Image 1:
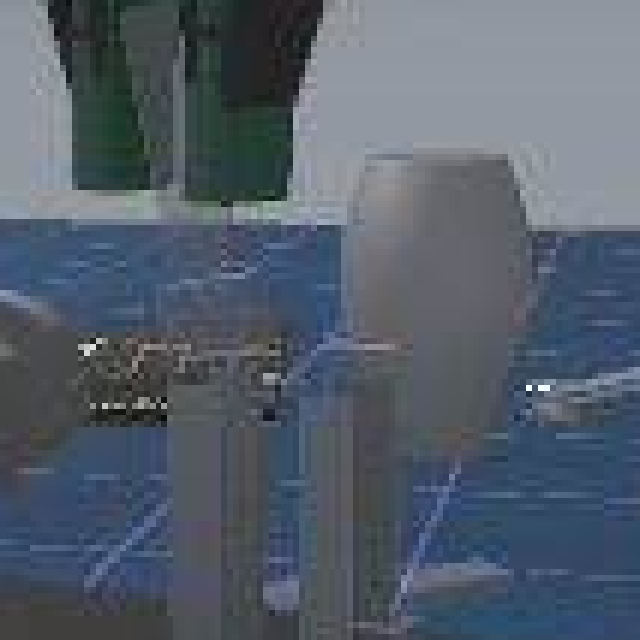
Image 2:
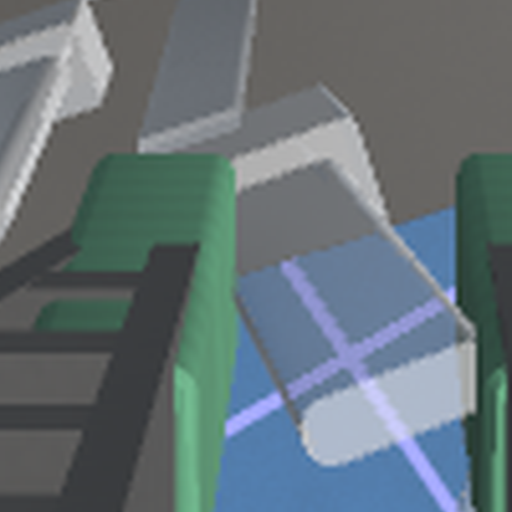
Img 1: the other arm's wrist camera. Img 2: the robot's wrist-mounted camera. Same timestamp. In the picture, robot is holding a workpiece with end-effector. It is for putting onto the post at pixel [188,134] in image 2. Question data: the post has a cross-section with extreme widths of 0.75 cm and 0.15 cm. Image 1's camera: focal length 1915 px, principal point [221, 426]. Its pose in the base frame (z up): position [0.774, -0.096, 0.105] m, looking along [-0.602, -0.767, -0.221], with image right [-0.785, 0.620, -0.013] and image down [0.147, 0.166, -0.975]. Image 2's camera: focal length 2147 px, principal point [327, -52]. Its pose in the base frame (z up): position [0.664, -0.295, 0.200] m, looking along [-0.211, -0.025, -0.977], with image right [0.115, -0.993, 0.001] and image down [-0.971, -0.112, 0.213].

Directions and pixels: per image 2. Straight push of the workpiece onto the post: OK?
No. Tilt the workpiece's rear end 10° to the left and 6° further from the camera, pivoting on its leading end. Shift the workpiece 5 mm to the left and 1 mm nearer to the camera. Then slide it straight on.
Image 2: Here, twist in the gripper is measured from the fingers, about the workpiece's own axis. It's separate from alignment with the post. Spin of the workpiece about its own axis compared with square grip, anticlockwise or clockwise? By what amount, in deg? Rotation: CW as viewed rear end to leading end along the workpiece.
18° anticlockwise
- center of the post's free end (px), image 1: [236, 369]
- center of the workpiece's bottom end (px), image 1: [223, 353]
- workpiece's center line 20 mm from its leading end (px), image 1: [194, 207]
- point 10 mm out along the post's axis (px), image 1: [235, 295]
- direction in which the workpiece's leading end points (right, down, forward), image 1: [0.19, 0.97, 0.13]
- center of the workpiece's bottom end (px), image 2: [249, 166]
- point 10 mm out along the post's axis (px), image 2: [179, 179]
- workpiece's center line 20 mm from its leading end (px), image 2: [300, 246]
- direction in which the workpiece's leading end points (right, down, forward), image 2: [-0.19, -0.14, 0.97]
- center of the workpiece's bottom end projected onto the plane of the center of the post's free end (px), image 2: [249, 160]
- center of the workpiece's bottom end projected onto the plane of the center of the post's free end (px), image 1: [223, 363]
